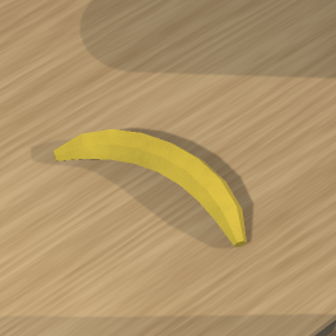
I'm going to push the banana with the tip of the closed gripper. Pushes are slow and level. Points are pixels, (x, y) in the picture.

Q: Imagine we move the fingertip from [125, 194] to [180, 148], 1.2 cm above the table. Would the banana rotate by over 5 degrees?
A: Yes.
